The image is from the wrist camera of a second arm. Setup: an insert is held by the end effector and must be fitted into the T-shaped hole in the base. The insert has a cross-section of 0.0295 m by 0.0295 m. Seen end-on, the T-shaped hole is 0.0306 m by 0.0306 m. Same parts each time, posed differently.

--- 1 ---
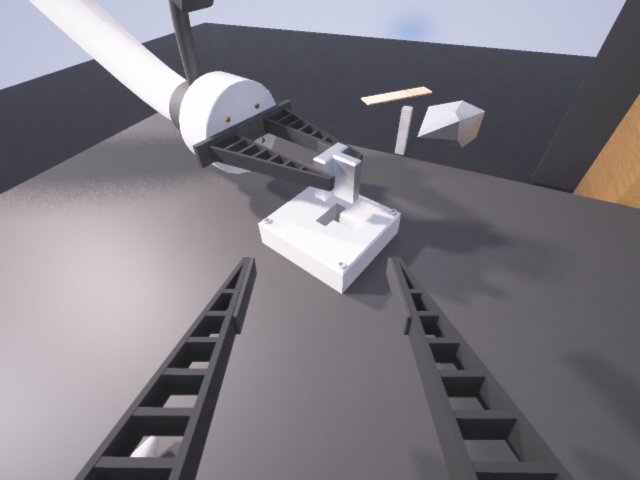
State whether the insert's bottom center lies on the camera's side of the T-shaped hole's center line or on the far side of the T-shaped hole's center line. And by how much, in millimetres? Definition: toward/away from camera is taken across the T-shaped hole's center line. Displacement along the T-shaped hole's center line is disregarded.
0.0 mm
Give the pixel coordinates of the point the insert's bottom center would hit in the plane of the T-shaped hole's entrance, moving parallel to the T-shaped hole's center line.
[339, 218]

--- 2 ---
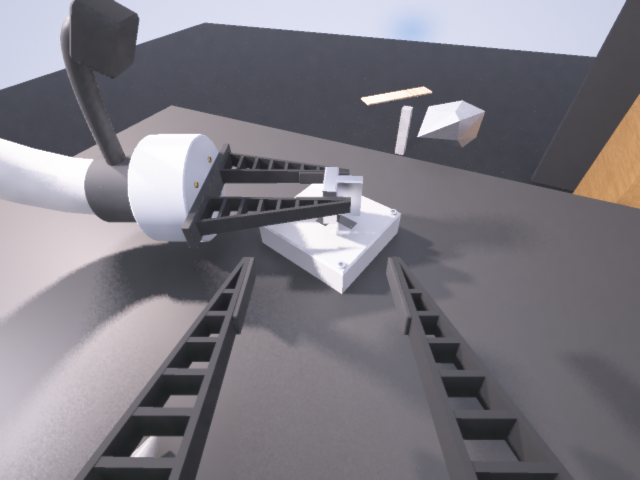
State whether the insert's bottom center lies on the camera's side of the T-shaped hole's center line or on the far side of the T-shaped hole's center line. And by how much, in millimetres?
1.6 mm to the camera's side
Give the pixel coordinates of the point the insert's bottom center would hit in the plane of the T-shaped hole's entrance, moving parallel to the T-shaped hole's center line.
[342, 220]

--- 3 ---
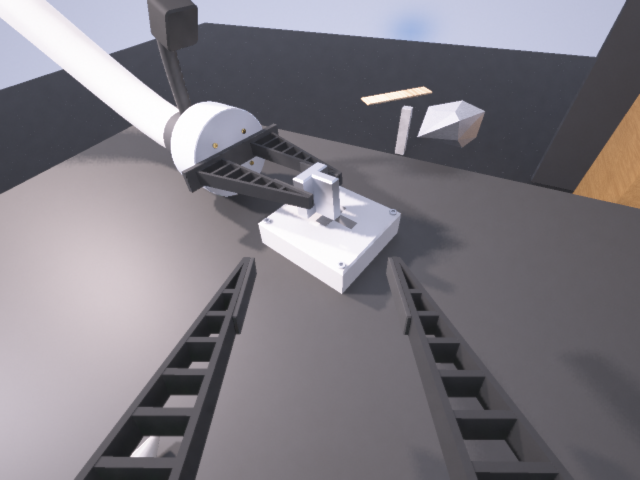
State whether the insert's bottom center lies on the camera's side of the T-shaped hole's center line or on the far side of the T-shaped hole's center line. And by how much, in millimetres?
4.5 mm to the camera's side
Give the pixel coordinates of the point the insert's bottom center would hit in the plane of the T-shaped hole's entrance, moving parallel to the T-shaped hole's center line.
[323, 222]

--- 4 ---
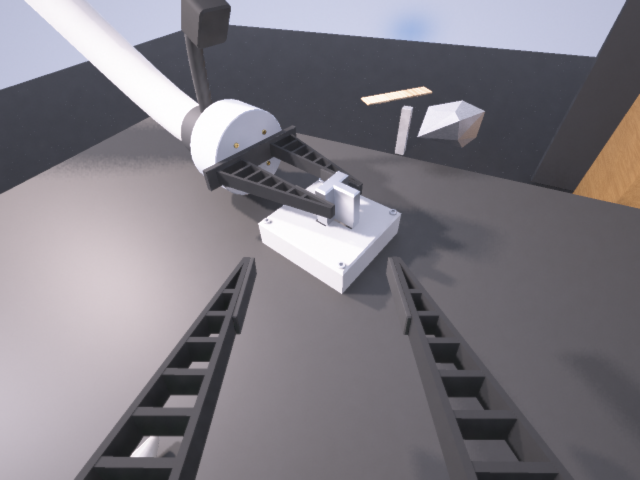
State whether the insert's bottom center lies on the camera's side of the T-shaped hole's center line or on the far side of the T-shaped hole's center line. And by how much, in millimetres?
1.4 mm to the camera's side
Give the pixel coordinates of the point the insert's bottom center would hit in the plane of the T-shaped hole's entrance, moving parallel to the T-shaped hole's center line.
[342, 219]

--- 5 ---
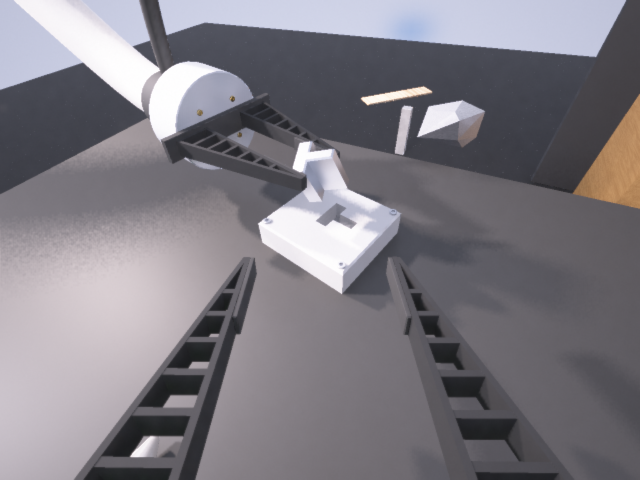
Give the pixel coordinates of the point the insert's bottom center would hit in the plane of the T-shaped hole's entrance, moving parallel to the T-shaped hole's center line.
[330, 218]

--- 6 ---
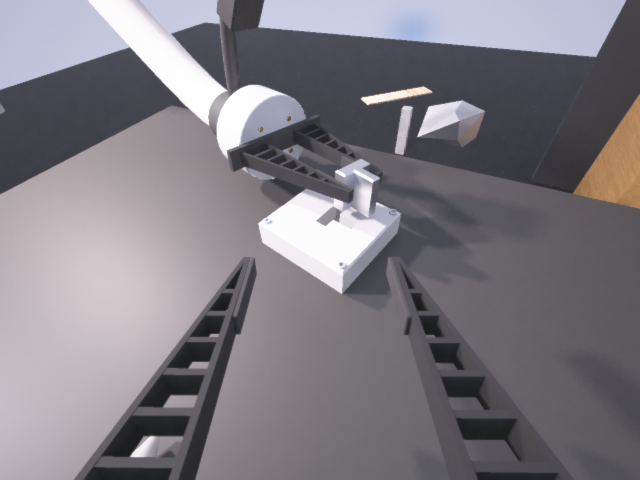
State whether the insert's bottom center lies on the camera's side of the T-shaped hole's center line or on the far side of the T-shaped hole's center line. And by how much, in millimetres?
5.6 mm to the far side
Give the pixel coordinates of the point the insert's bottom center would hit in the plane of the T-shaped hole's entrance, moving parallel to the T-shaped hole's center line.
[357, 215]

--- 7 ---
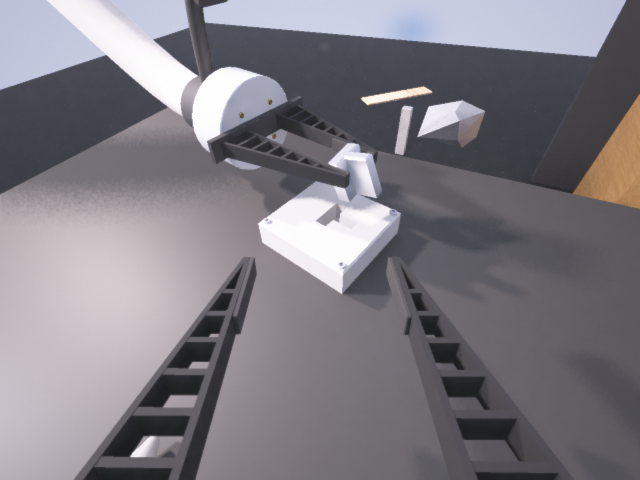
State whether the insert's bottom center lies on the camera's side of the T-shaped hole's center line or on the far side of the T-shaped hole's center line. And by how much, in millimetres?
4.8 mm to the far side
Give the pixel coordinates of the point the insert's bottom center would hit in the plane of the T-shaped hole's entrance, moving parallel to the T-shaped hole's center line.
[362, 216]

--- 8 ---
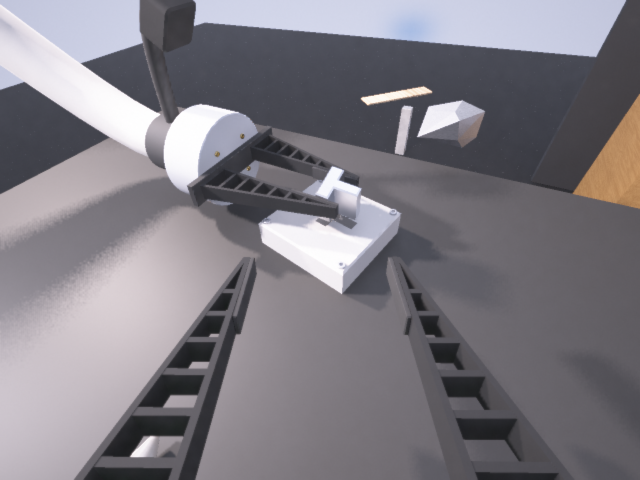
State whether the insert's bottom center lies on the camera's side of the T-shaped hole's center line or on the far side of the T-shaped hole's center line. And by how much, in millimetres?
2.5 mm to the far side
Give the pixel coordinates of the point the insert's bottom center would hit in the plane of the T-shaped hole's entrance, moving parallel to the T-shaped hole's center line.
[341, 216]
